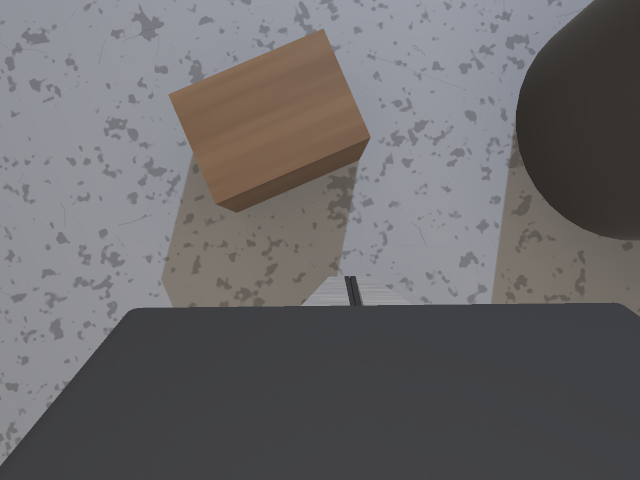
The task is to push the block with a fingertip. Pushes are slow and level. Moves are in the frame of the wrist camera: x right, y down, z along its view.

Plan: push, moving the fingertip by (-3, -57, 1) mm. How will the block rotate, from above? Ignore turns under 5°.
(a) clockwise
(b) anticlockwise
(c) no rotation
b
